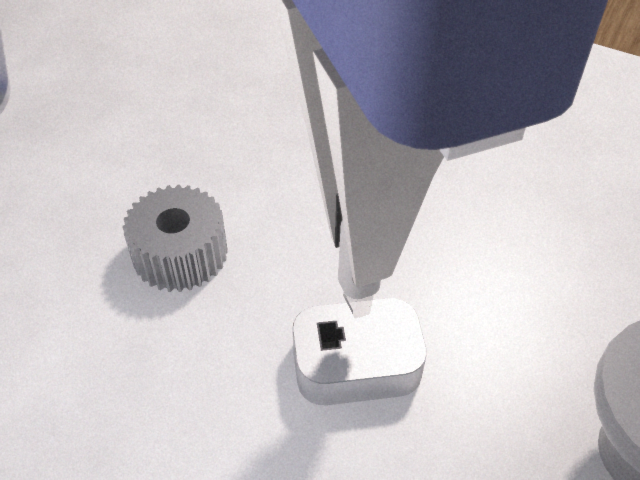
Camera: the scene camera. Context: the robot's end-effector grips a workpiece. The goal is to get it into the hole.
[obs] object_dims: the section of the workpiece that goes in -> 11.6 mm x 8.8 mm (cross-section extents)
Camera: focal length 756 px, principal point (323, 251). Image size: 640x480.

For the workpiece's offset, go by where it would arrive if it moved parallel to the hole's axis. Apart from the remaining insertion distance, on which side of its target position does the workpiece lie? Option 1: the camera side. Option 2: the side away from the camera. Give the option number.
2
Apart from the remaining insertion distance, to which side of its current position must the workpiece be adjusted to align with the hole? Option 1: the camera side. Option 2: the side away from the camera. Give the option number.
1
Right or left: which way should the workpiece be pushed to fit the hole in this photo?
It should be pushed to the left.
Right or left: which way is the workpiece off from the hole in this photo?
It's off to the right.
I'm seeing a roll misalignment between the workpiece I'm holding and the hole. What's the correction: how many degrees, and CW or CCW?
14° CW
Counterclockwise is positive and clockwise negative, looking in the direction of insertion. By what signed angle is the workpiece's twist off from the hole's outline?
+14°
